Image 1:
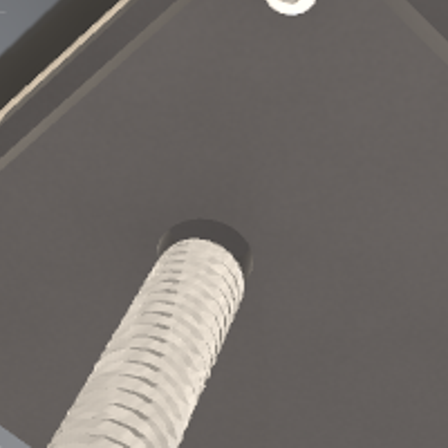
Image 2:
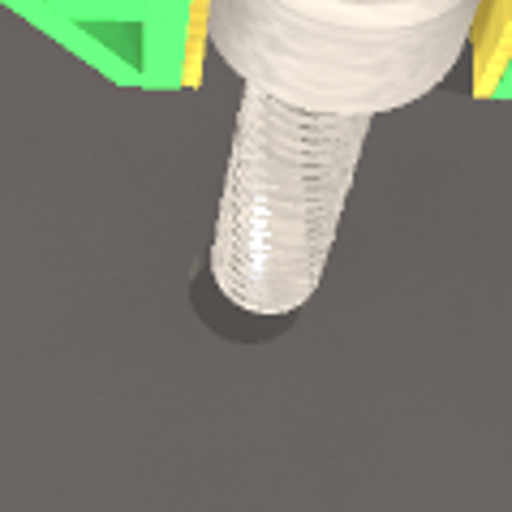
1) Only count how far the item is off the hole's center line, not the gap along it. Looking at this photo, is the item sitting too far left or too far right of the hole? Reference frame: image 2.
It's sitting too far right.

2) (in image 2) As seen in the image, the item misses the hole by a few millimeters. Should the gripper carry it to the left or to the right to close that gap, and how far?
To the left, 1 mm

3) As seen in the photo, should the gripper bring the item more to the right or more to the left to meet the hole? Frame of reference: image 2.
It should bring it more to the left.

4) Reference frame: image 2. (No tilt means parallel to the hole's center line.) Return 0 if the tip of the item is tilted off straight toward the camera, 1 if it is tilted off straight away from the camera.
0
